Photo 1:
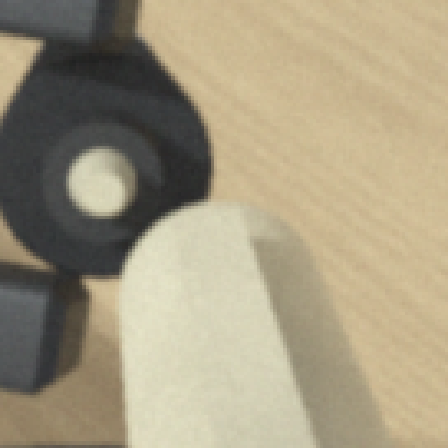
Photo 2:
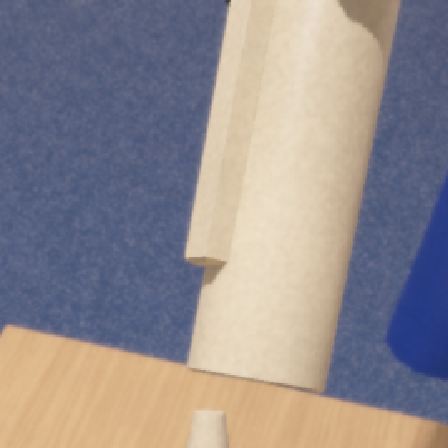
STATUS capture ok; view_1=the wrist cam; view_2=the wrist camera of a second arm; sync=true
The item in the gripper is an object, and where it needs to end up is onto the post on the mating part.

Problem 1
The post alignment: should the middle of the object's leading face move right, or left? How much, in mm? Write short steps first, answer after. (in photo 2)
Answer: Leading end at (254, 381), post at (209, 412)
Gap along the axis ≈ 2.5 mm
Pushed straight on, it lands at (253, 405)
Its miss has a component of 42.9 px right
Scale that way ≈ 10.2 px/mm
Offset = 42.9 / 10.2 = 4.2 mm
Answer: 4.2 mm left
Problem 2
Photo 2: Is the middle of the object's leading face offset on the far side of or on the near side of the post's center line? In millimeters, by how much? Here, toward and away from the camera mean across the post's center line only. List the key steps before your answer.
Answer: Leading end at (254, 381), post at (209, 412)
Gap along the axis ≈ 2.5 mm
Pushed straight on, it lands at (253, 405)
Its miss has a component of 8.4 px to the far side
Scale that way ≈ 0.84 px/mm
Offset = 8.4 / 0.84 = 10.0 mm
Answer: 10.0 mm to the far side
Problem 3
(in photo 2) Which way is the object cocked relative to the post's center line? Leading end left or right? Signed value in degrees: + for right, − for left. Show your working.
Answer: Leading end at (254, 381)
30 mm back along its center line: (309, 86)
If it were straight, that would be at (270, 79)
The difference has a component of 40.0 px right
At about 10.19 px/mm, that's 40.0 / 10.19 = 3.9 mm
Its back end leans asin(3.9 / 30) = 7° that way, so its leading end points left
Answer: -7
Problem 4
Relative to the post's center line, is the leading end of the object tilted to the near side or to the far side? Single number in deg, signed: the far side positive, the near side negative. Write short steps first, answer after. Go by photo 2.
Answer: If it were straight, the object would be seen about 87° from end-on
It's seen about 90° from end-on
Its back end leans 90 - 87 = 3° to the far side, so its leading end points to the near side
Answer: -3
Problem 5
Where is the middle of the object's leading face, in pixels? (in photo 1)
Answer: (220, 300)
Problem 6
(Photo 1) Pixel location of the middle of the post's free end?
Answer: (103, 193)
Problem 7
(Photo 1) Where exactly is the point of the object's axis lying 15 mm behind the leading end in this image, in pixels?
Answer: (239, 376)
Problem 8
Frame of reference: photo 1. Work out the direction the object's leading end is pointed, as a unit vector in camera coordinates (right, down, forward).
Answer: [-0.01, -0.35, 0.94]
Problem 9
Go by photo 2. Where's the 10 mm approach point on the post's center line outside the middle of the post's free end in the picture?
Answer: (214, 304)
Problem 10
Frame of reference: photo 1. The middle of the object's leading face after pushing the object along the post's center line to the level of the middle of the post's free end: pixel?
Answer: (218, 294)
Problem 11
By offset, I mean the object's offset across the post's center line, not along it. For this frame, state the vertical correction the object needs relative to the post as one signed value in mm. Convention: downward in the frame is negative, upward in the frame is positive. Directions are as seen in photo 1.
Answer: +7.1 mm
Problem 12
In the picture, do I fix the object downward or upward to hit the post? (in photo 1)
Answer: Fix it upward in the picture.
